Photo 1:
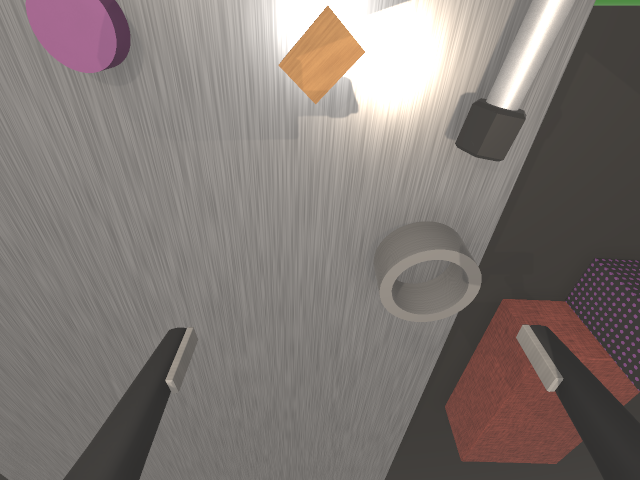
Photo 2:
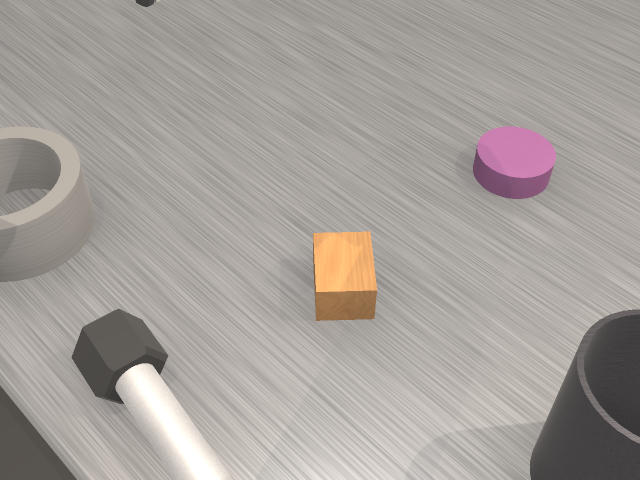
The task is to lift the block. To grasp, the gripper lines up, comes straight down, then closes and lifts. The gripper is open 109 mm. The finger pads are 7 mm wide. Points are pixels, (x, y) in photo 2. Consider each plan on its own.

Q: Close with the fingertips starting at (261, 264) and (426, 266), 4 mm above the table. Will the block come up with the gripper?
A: Yes.

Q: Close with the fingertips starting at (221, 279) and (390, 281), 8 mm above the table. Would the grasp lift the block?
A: Yes

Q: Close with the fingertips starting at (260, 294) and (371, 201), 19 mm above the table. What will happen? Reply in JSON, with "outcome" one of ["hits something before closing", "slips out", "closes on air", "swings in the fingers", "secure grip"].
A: {"outcome": "slips out"}
